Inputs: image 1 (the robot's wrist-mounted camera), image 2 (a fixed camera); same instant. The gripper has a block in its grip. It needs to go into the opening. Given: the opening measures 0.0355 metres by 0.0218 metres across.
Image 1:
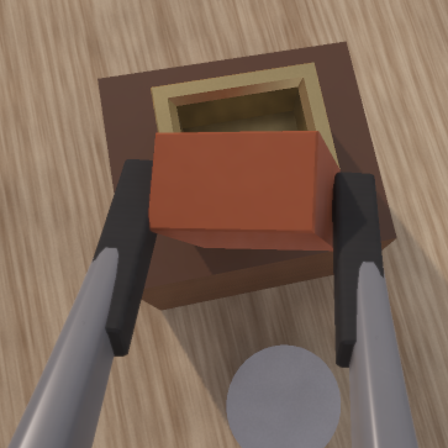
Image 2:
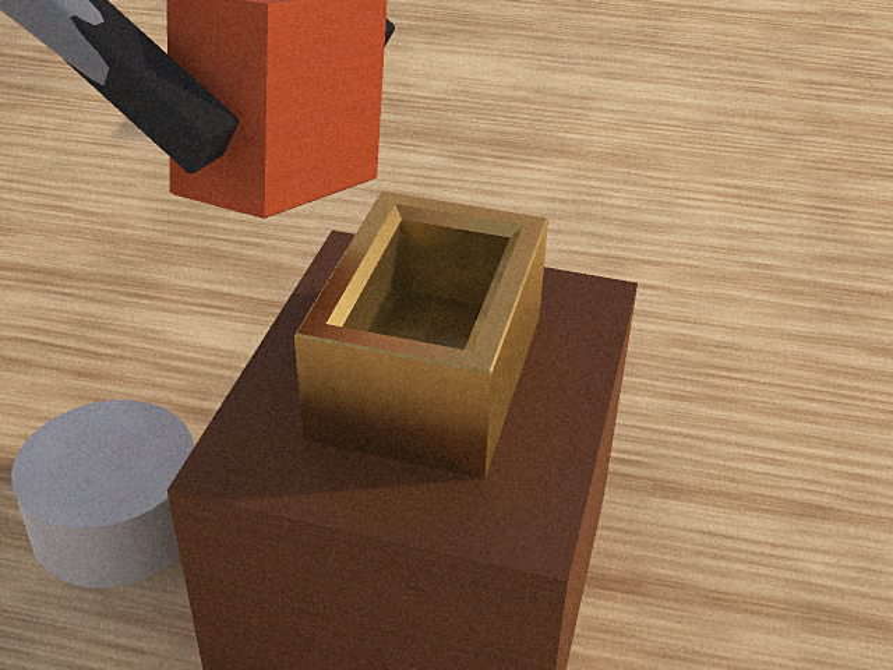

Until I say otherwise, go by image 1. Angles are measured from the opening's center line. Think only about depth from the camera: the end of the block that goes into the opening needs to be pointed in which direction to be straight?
Toward the camera
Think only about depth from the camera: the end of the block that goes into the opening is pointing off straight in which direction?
Away from the camera
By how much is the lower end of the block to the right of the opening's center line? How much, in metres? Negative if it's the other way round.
0.008
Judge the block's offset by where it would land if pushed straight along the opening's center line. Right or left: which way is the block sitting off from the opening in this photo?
right
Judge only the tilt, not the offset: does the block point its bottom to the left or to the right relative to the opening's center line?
Right
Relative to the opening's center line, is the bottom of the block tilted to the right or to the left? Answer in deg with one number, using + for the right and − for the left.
16
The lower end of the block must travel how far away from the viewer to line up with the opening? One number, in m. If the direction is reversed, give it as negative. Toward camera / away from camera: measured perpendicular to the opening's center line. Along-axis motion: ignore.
0.027
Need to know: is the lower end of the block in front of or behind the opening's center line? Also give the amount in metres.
In front, 0.027 m
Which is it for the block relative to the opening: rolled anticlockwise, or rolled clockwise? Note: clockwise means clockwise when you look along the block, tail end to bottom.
Clockwise
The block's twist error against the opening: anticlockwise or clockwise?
The twist error is clockwise.
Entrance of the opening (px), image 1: (244, 128)
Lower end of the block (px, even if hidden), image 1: (271, 209)
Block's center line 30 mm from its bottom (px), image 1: (236, 184)
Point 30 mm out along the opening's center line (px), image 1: (244, 80)
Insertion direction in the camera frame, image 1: [-0.09, 0.26, 0.96]
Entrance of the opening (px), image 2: (430, 271)
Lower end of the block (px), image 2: (278, 186)
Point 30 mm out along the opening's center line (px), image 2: (432, 123)
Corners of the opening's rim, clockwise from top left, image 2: (401, 210), (510, 228), (464, 342), (341, 318)
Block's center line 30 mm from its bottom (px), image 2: (282, 12)
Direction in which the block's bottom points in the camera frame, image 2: [-0.08, 0.92, 0.39]
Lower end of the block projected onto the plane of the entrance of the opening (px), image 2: (283, 250)
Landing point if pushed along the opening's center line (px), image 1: (270, 221)
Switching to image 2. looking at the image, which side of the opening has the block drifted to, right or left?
left
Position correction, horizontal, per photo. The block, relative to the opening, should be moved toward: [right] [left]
Right
